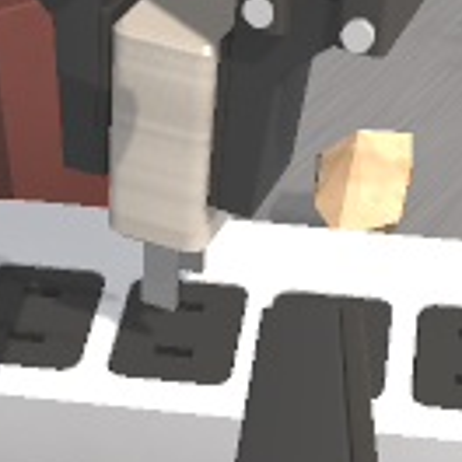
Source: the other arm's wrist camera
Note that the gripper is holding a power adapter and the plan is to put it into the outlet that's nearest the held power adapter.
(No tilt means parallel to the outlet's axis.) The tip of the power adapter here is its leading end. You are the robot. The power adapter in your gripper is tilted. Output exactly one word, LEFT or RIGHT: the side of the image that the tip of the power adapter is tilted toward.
LEFT
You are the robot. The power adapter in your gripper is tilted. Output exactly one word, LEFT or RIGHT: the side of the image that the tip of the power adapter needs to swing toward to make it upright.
RIGHT
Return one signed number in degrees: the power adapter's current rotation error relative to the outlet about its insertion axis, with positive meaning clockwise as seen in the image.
13
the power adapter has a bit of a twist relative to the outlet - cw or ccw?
cw
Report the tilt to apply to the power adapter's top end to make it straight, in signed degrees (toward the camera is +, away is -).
+5°
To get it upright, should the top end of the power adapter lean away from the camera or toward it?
toward
